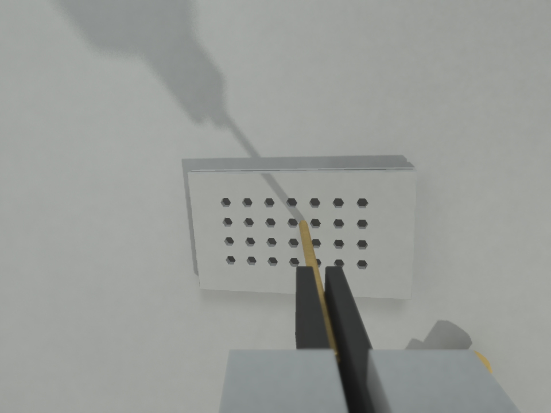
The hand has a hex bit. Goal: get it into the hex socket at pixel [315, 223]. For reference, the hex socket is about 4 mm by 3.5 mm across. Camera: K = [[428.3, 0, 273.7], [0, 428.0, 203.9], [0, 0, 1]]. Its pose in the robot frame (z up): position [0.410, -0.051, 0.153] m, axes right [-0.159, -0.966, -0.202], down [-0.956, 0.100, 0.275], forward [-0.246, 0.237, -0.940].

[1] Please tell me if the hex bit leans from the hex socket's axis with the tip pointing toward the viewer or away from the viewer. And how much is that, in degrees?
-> away, 5.0 degrees
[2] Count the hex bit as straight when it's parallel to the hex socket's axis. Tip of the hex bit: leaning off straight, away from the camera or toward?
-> Away
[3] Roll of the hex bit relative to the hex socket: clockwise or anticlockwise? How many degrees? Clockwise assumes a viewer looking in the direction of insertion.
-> Hard to tell from this view: probably between 14.0 degrees clockwise and 14.0 degrees anticlockwise. A closer look or another angle would help.
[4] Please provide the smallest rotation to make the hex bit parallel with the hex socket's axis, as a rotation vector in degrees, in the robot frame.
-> [-12, 1, 0]
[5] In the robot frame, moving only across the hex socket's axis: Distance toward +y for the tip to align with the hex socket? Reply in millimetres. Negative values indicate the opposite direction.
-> -4
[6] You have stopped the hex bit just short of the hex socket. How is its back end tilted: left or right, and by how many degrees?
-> Right, 10.6°
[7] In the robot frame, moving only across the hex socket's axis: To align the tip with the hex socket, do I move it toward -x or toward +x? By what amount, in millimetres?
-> -x, 1 mm
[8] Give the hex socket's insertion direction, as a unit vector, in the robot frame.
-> [0.00, 0.00, -1.00]
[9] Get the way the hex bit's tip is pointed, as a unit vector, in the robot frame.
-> [0.01, 0.20, -0.98]
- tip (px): (302, 223)
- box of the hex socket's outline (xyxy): [310, 219, 320, 228]
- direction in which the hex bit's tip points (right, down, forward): [0.00, -0.26, 0.97]
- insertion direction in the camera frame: [0.20, -0.27, 0.94]
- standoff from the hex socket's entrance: 2 mm
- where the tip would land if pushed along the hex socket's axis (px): (303, 222)
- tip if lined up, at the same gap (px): (314, 225)
